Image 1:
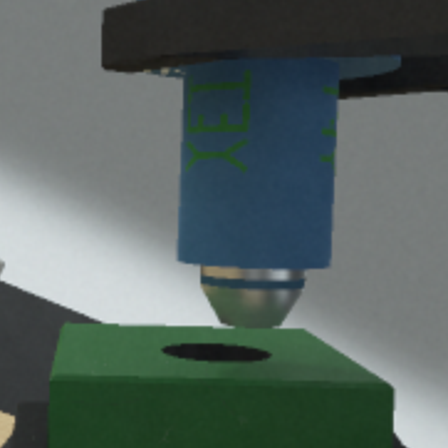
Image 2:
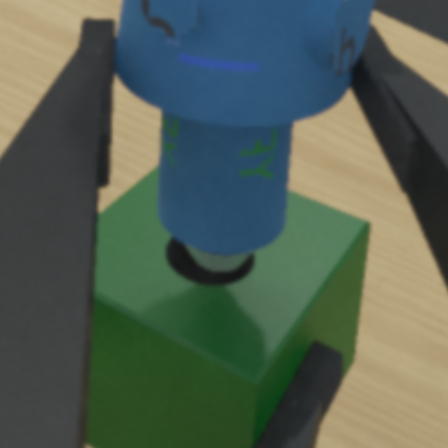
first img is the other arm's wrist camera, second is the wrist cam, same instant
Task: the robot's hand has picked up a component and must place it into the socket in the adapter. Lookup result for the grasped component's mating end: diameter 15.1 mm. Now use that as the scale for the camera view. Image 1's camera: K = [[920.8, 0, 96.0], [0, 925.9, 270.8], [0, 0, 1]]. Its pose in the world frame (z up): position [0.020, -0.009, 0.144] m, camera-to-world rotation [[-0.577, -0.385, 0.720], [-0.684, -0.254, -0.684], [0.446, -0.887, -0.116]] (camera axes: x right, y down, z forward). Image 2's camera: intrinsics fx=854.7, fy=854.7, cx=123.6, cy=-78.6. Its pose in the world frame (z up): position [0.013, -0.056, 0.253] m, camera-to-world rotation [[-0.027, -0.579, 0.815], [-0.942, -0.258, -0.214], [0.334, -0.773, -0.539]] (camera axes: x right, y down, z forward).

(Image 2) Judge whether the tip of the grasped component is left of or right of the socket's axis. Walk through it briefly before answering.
Tip at (218, 254), socket at (209, 254)
Gap along the axis ≈ 5.1 mm
Pushed straight in, it lands at (216, 278)
Its miss has a component of 8.3 px right
Scale that way ≈ 5.53 px/mm
Offset = 8.3 / 5.53 = 1.5 mm
So: right
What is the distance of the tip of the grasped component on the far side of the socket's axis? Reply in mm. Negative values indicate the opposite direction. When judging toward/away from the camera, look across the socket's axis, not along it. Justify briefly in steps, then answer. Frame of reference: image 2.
Image 2: tip at (218, 254), socket at (209, 254)
Image 1: tip at (250, 324), socket at (215, 352)
Let g be the gap along the axis, d the offset away from image 2's camera, and s the offset to the right in image 2
s ≈ 1.5 mm
In image 2 it looks 0.2 mm out along the axis: 0.78 g + 0.62 d = 0.2
In image 1 it looks 4.4 mm out along the axis: 0.99 g + 0.13 d + 0.1 s = 4.4
Solving: g = 5.1 mm, d = -6.1 mm
So: -6.1
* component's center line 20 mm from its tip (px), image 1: (255, 186)
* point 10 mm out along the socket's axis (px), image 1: (218, 286)
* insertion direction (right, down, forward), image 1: [-0.03, 1.00, 0.08]
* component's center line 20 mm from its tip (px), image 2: (224, 155)
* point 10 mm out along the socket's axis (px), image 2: (212, 208)
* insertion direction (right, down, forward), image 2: [-0.02, 0.95, 0.30]
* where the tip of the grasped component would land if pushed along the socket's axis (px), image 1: (248, 358)
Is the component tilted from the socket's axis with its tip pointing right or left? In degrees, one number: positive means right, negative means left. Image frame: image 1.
0
